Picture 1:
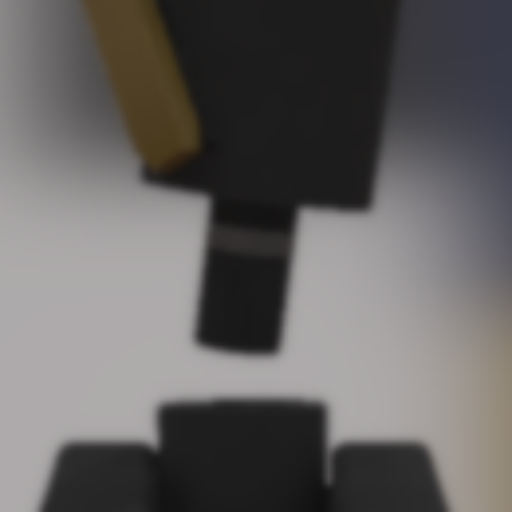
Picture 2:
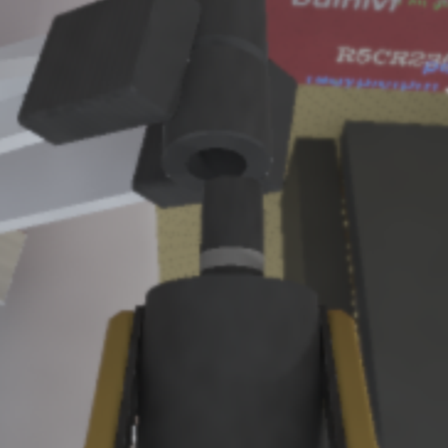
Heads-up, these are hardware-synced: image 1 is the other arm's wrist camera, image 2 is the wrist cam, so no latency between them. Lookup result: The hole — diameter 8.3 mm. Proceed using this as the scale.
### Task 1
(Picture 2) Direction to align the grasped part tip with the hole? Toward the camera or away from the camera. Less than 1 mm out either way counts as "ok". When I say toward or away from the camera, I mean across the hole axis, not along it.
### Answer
Away
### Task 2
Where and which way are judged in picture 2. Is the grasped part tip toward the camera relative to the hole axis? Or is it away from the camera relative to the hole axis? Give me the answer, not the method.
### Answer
Toward
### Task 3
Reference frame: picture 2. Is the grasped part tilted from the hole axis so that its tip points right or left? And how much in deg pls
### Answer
1° right
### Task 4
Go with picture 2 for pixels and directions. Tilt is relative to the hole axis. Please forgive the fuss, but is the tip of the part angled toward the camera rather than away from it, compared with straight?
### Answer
Yes
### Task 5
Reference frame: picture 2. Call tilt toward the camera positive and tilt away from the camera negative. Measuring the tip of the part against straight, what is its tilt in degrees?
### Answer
+11°
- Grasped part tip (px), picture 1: (236, 348)
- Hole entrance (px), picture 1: (242, 402)
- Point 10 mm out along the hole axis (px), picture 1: (240, 288)
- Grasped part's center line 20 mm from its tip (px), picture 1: (265, 122)
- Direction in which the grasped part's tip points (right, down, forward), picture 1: [-0.13, 0.96, 0.24]
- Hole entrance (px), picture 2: (216, 165)
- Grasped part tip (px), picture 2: (232, 186)
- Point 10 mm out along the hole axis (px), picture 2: (215, 234)
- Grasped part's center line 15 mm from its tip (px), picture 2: (231, 310)
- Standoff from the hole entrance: 4.7 mm
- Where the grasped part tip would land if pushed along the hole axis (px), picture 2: (232, 155)
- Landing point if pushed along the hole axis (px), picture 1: (237, 400)
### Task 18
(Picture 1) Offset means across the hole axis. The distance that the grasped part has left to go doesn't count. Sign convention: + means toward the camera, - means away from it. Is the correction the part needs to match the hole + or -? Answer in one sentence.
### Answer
The correction is +.
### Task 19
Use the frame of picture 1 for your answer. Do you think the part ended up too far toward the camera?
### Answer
No
